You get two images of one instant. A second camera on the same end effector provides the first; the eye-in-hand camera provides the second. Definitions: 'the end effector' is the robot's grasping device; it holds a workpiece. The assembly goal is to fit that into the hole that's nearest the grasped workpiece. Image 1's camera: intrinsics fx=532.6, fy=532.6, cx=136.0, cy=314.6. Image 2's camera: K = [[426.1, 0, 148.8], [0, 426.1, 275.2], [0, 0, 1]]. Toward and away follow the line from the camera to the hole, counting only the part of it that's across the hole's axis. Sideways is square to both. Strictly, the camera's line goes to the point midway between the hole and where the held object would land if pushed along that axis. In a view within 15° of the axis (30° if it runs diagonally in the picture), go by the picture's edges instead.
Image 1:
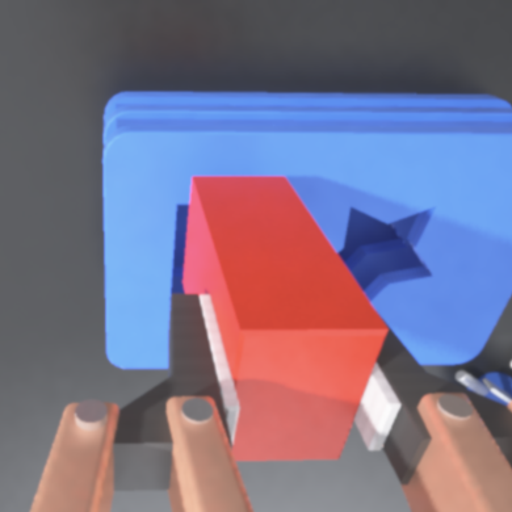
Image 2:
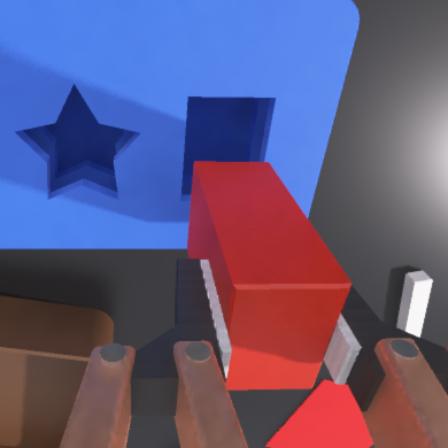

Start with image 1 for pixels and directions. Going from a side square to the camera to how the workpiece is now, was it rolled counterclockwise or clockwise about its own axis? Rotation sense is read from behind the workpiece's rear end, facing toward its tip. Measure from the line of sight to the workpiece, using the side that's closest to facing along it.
Clockwise
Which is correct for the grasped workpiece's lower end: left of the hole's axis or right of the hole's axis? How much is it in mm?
Right, 5.5 mm
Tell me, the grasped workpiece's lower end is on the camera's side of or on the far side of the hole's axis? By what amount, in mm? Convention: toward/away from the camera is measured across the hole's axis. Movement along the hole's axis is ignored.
Camera's side, 13.0 mm
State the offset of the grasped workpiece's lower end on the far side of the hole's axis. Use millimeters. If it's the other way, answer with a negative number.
-13.0
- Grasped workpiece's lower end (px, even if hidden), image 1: (230, 231)
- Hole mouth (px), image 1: (218, 259)
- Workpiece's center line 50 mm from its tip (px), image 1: (278, 357)
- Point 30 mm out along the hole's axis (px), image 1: (238, 322)
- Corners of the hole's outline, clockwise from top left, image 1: (176, 204), (274, 204), (254, 306), (169, 307)
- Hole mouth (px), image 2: (225, 153)
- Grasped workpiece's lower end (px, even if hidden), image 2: (224, 206)
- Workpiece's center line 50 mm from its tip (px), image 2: (263, 307)
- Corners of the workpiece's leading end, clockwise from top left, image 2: (195, 162), (265, 163), (250, 244), (188, 244)
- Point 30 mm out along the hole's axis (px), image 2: (244, 193)
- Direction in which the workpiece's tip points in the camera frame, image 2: [-0.04, -0.59, 0.80]
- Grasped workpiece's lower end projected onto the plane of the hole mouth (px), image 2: (220, 193)
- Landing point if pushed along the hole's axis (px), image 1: (224, 214)
